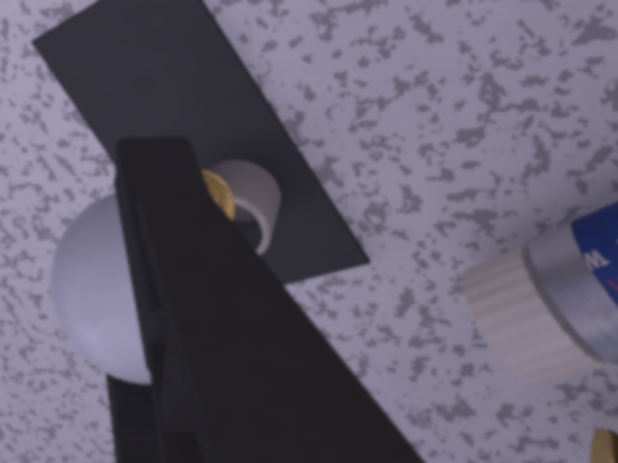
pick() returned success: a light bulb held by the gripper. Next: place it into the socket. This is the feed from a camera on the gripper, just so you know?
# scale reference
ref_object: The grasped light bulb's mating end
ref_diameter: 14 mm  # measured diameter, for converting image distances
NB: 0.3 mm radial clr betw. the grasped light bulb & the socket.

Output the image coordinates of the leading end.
(198, 200)

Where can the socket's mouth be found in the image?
(227, 229)

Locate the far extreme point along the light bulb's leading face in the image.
(187, 229)

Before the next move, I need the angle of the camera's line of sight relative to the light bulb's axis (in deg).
29°

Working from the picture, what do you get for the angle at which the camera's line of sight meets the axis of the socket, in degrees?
37°

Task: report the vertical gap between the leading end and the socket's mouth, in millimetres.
18 mm

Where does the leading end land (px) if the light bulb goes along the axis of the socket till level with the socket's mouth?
(219, 152)

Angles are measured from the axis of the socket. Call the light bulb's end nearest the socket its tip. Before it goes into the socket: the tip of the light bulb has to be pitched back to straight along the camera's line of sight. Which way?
Toward the lens

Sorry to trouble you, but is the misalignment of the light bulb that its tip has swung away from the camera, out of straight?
Yes

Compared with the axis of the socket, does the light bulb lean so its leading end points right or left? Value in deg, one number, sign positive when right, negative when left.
5

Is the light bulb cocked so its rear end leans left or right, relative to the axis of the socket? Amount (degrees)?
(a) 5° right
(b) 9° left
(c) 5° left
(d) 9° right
c

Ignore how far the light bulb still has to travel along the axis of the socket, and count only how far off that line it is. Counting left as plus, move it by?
-7 mm

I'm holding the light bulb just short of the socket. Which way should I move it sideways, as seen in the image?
Right.

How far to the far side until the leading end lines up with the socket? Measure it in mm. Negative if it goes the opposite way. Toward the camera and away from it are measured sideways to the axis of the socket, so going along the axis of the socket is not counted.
18

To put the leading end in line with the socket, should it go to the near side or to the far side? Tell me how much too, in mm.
far side, 18 mm
